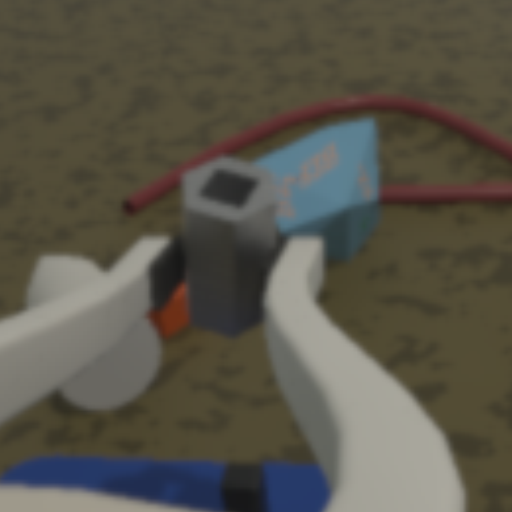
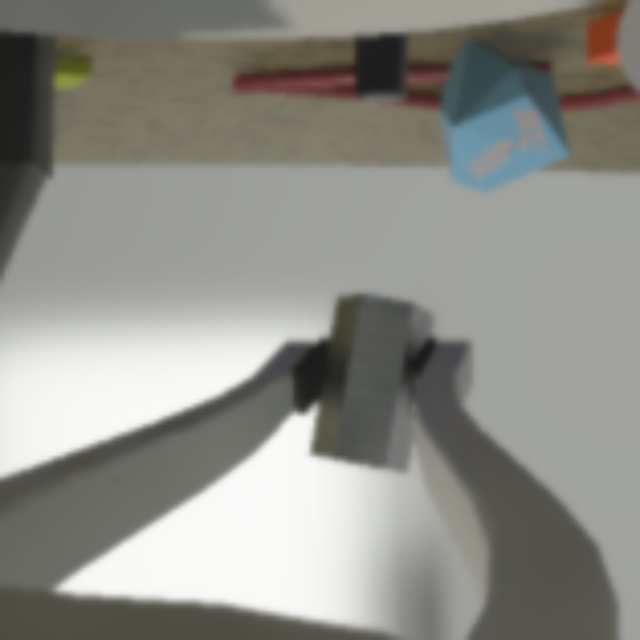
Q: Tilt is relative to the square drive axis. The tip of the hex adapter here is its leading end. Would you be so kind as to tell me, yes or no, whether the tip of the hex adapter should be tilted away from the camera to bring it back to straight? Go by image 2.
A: No
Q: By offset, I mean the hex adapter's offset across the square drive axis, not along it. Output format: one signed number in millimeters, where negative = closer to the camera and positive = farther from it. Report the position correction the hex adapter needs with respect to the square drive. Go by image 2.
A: -5
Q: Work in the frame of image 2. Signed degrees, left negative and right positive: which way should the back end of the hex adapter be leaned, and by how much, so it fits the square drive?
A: +11°
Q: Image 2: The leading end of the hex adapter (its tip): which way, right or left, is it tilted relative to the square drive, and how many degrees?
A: Right, 11°
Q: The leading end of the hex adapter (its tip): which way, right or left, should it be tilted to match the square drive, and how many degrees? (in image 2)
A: Left, 11°
